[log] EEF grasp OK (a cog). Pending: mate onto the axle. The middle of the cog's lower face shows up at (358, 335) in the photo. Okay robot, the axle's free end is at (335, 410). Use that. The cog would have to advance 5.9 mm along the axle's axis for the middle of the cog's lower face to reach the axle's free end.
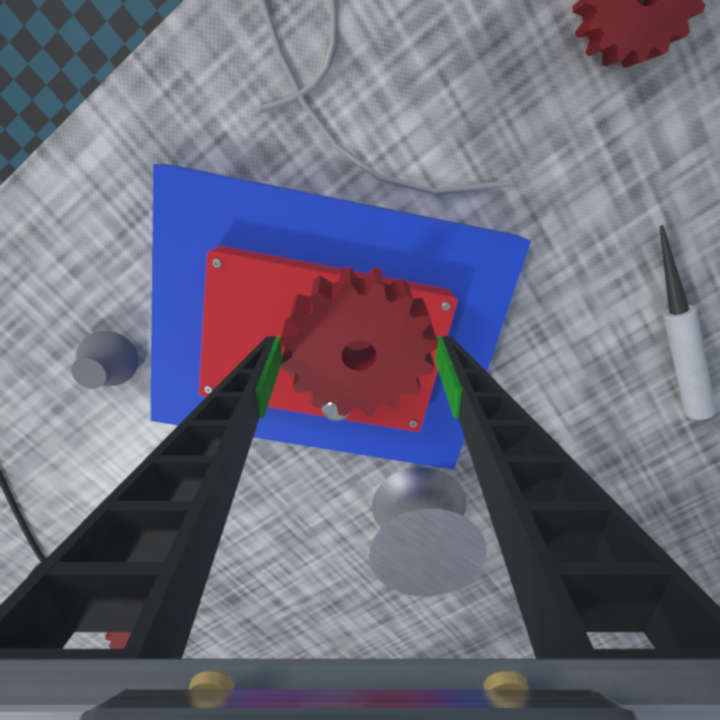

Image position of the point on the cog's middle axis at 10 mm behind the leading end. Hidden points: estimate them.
(358, 349)

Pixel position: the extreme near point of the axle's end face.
(336, 402)

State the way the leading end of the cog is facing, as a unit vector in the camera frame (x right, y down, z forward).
[-0.03, -0.54, 0.84]

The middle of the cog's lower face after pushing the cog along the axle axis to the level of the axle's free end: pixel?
(358, 330)

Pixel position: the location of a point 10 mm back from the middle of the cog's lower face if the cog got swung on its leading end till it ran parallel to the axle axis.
(358, 345)

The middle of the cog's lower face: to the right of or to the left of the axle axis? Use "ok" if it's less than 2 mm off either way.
Right

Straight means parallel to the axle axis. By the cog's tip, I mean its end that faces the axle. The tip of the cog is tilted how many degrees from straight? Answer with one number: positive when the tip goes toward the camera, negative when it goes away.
+9°

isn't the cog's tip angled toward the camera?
yes

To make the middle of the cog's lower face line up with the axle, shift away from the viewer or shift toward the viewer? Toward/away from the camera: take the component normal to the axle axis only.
Away

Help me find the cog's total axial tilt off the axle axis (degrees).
10°
